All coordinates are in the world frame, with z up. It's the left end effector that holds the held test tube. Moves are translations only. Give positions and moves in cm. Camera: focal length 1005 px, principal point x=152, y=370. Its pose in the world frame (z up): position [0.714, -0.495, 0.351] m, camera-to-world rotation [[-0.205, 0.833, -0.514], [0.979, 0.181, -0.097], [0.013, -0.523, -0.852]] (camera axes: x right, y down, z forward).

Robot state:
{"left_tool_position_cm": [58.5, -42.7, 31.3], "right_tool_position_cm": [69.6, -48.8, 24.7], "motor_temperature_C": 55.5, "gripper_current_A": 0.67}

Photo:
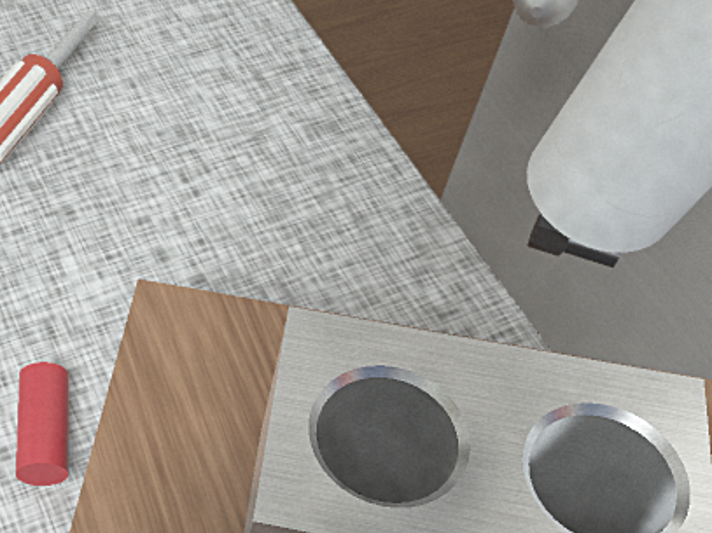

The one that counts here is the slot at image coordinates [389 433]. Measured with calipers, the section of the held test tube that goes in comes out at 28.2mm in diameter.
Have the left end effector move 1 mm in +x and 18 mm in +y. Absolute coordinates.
[58.6, -40.9, 31.3]
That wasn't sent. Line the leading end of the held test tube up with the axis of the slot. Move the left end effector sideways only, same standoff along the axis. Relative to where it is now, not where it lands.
[2.8, -2.5, 0.0]
